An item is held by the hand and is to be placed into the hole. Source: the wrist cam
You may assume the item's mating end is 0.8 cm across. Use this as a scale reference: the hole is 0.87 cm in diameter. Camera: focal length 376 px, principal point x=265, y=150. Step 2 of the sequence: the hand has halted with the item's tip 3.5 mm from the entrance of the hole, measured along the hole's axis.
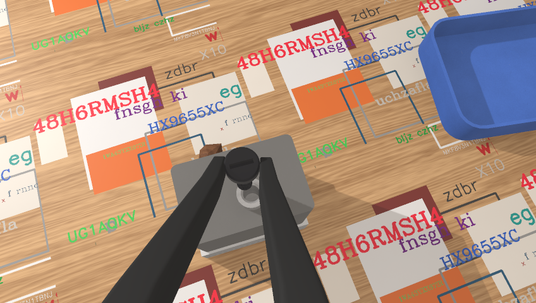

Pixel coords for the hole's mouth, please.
x=251, y=192

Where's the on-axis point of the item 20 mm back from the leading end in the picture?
x=243, y=173

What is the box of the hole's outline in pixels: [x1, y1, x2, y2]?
[242, 184, 259, 201]

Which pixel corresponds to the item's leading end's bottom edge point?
x=244, y=190

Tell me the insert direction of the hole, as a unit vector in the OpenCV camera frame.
[-0.01, 0.32, 0.95]

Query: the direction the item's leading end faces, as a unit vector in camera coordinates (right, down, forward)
[-0.02, 0.31, 0.95]

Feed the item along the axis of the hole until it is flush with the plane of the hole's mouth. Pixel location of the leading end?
x=245, y=184

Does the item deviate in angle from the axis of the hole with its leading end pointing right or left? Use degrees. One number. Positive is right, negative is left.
-1

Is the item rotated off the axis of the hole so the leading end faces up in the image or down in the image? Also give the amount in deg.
1° up

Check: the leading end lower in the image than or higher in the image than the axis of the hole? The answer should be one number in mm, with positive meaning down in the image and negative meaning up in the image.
-4.3

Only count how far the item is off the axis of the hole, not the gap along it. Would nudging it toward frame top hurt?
Yes

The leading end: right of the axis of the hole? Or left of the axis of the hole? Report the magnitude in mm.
3.3 mm left
